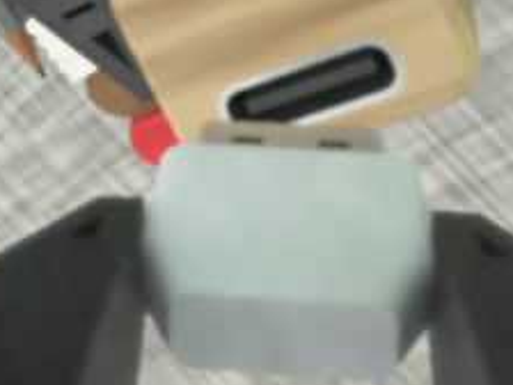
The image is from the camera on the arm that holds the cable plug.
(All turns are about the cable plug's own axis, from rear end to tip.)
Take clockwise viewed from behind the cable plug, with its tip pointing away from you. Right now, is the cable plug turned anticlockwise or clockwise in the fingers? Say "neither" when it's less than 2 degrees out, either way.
neither
